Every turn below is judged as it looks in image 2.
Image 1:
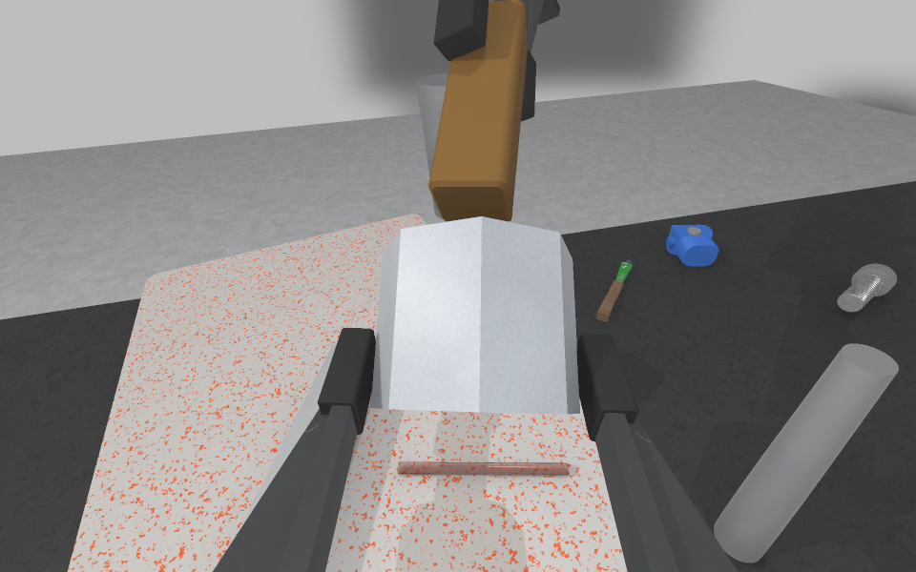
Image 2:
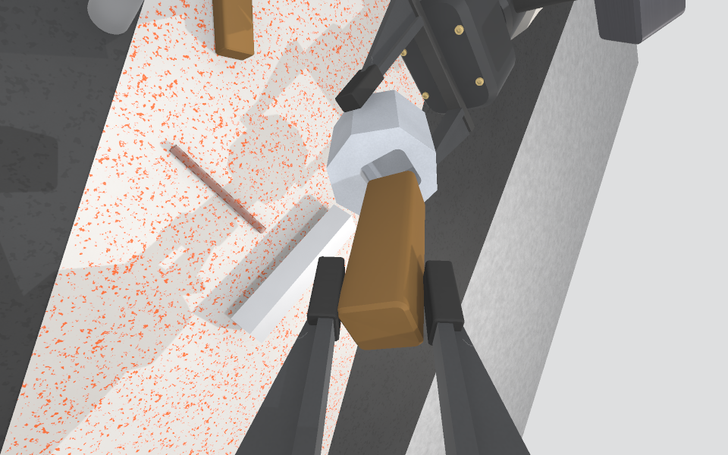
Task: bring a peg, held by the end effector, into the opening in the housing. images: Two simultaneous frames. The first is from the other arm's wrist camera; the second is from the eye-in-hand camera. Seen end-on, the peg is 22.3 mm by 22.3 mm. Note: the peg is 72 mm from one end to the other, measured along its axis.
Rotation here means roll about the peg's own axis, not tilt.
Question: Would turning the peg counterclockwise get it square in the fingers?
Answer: no
